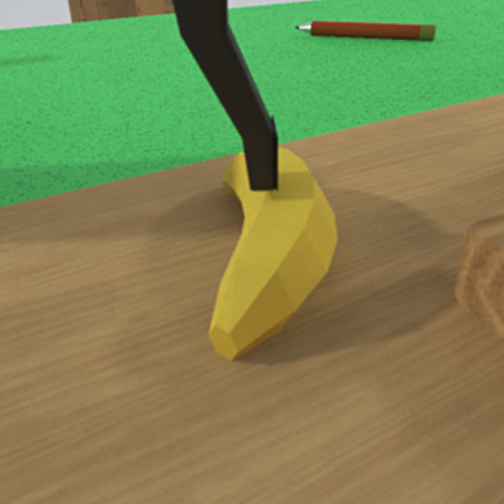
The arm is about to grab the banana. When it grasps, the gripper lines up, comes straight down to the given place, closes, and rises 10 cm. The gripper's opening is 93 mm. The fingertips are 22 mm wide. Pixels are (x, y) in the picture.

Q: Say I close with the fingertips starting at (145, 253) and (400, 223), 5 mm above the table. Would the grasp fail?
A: No.
